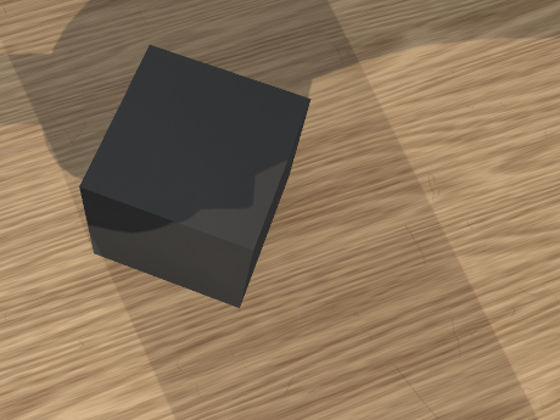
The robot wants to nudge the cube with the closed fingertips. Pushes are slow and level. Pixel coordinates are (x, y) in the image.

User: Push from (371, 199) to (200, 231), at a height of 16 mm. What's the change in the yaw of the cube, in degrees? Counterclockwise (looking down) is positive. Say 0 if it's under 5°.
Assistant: -26

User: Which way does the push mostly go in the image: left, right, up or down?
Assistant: left
